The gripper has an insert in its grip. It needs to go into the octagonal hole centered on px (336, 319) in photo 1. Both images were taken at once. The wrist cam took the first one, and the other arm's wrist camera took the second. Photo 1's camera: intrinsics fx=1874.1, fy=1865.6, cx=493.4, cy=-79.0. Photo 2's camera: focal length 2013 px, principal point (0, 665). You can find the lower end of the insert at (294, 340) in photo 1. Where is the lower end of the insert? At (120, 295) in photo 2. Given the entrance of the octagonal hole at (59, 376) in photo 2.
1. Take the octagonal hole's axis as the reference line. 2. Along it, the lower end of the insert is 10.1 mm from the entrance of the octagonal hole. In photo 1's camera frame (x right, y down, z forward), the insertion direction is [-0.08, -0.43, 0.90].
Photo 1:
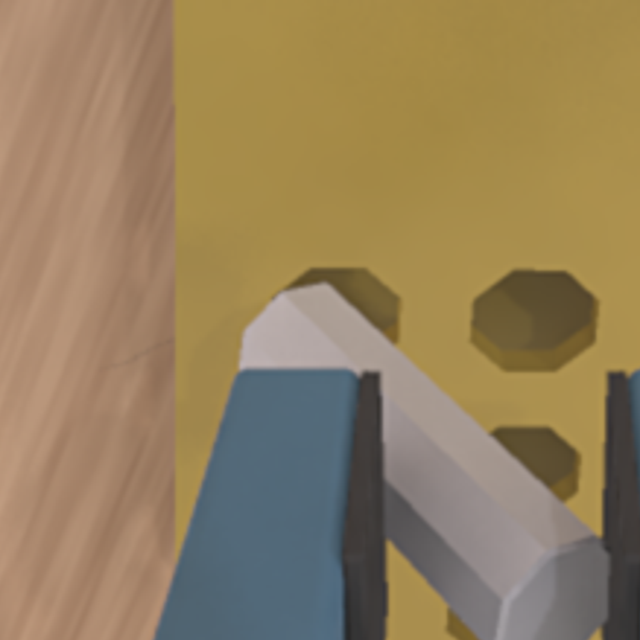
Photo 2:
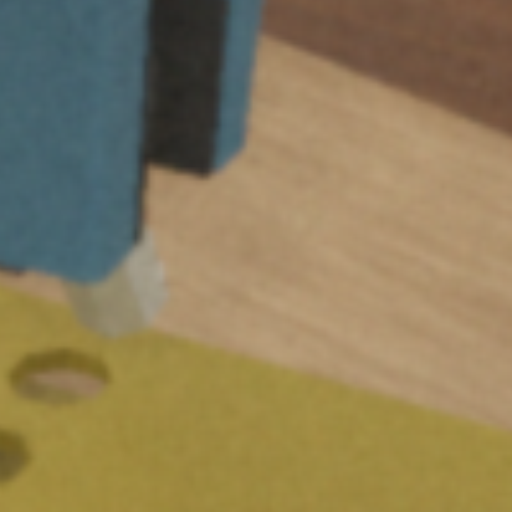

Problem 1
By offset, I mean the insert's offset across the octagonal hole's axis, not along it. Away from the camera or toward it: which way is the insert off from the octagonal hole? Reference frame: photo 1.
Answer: toward
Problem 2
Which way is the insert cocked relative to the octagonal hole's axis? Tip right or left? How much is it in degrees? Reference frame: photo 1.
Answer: Left, 31 degrees
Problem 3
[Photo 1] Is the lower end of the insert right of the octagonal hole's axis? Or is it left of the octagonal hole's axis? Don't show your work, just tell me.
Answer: Left
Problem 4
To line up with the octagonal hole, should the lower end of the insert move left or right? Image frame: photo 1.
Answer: Right
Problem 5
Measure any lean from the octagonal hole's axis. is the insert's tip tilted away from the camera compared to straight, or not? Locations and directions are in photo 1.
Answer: yes
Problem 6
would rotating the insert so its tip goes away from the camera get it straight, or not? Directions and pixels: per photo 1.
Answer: no
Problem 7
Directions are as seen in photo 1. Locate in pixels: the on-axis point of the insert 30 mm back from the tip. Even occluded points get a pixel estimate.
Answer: (508, 555)
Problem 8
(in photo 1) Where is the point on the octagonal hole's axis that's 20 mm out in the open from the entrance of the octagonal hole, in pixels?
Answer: (336, 479)
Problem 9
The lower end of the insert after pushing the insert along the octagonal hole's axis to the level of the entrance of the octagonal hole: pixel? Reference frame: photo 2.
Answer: (119, 374)
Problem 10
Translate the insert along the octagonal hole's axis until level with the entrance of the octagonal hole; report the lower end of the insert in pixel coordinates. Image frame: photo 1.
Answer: (296, 266)
